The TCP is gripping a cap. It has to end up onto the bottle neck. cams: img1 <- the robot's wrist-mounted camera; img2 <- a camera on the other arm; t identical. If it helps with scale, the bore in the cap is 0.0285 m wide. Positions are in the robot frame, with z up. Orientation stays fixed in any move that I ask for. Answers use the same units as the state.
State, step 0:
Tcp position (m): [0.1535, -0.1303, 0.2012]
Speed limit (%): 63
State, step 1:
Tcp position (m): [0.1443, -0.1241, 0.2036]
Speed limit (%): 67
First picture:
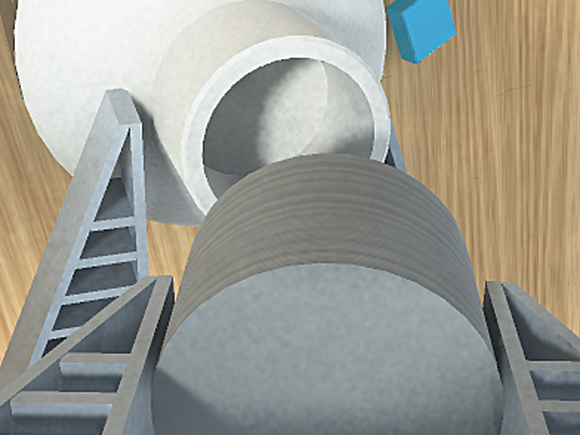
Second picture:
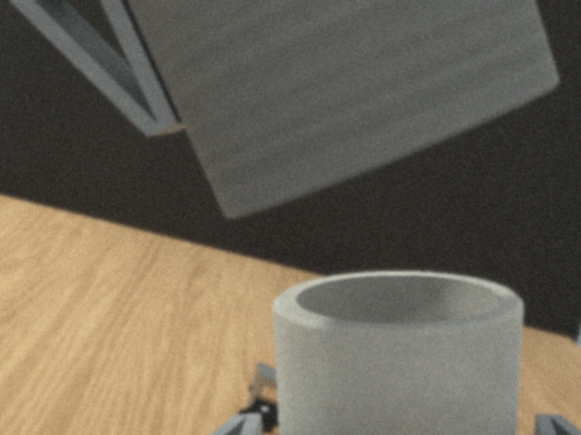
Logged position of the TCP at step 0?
[0.1535, -0.1303, 0.2012]
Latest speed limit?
67%
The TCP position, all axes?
[0.1443, -0.1241, 0.2036]
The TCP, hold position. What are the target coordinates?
[0.1443, -0.1241, 0.2036]
